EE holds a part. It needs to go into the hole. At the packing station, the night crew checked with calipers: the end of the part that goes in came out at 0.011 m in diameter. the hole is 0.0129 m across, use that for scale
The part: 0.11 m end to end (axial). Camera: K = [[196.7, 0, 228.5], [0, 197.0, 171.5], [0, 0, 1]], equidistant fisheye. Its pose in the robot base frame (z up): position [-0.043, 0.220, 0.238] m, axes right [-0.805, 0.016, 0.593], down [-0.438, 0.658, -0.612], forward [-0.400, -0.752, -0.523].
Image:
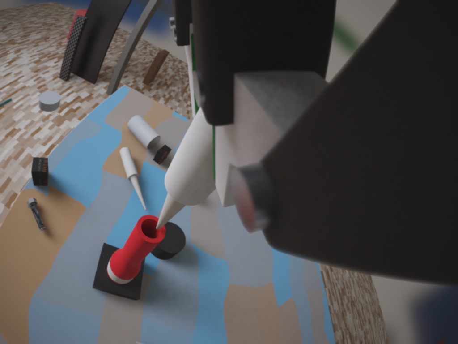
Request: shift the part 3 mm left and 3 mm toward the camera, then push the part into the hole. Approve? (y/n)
No. Tilt the part's top 2.3° right and 12.2° away from the camera, pivoting on its lower end. Then make that move, and push it straight in.
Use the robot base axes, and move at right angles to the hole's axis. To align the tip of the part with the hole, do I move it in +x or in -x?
+x
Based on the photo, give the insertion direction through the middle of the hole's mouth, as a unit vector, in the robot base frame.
[0.00, 0.00, -1.00]
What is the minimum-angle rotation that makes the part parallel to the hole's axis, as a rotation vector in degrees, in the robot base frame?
[11, -6, 0]
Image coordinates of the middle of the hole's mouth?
(151, 228)
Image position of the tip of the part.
(157, 228)
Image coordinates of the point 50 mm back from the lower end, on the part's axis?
(182, 190)
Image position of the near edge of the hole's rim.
(145, 235)
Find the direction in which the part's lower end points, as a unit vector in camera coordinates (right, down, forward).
[-0.49, 0.52, 0.69]
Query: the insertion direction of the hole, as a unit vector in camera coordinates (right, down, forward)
[-0.59, 0.61, 0.52]
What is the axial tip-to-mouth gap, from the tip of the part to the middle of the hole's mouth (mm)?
0 mm
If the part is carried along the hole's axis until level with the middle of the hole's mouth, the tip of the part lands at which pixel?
(157, 228)
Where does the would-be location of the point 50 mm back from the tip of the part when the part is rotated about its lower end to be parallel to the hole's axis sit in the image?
(198, 178)
